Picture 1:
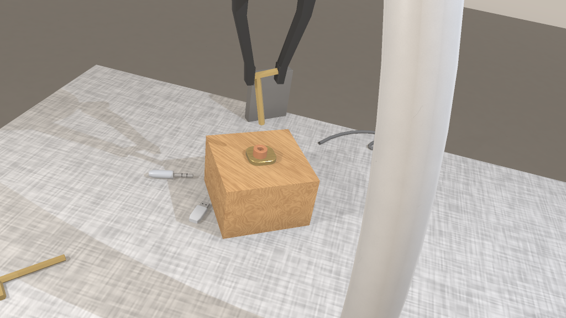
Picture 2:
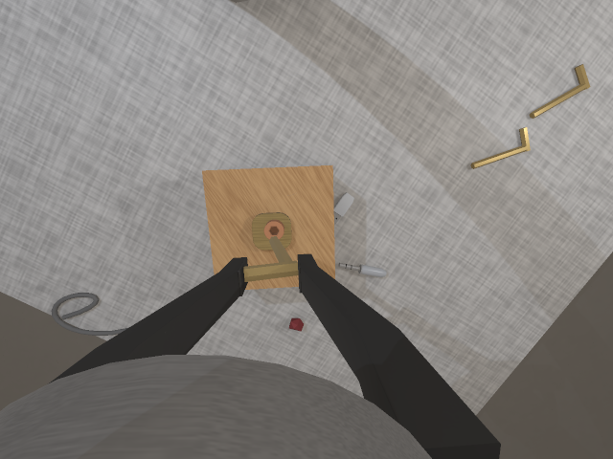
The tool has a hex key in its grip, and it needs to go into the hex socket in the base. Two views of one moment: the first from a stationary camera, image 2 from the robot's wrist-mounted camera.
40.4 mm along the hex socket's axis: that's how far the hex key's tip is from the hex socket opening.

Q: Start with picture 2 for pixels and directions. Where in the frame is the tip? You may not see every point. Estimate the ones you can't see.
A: [274, 240]
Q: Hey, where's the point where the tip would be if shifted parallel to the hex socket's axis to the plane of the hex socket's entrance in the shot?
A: [276, 230]
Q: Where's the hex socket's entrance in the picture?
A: [274, 231]
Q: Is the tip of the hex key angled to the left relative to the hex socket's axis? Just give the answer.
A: Yes
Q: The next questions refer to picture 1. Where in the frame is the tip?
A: [261, 123]
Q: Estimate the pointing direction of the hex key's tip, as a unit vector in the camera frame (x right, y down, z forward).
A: [0.05, 0.76, 0.65]
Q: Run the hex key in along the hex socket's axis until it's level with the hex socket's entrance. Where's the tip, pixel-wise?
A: [258, 148]
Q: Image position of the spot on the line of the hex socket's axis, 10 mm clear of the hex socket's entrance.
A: [261, 142]
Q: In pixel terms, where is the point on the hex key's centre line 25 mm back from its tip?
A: [260, 107]
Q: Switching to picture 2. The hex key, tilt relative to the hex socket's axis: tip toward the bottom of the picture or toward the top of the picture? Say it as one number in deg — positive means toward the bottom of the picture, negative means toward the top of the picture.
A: 1
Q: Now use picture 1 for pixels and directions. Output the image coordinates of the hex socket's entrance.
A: [260, 148]
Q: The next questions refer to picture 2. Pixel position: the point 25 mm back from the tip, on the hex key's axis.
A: [278, 248]
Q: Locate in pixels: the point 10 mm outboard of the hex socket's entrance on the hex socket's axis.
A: [273, 233]
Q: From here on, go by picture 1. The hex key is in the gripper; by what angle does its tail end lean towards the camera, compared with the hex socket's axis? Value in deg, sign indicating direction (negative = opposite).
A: 5
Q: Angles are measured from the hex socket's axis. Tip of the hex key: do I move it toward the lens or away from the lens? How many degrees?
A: Toward the lens, 5°
